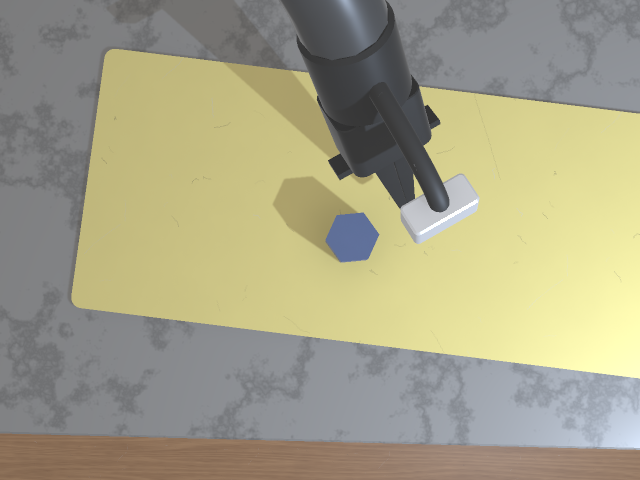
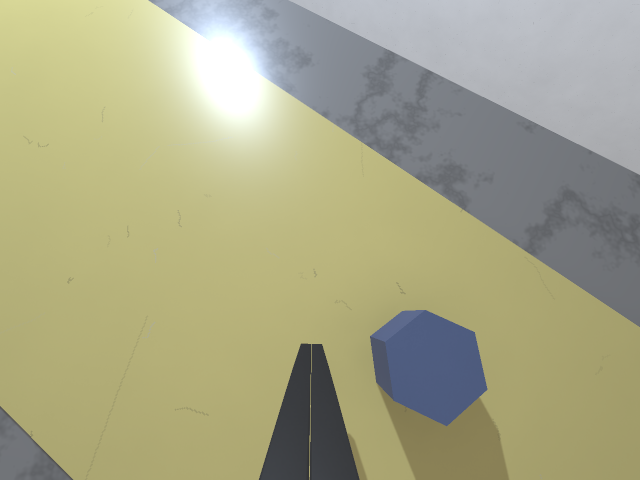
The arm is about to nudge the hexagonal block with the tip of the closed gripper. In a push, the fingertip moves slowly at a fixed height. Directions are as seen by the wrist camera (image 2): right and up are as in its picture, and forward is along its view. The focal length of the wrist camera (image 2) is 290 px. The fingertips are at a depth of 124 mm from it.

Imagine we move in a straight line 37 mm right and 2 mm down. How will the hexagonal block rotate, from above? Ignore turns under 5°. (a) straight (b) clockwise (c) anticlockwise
a
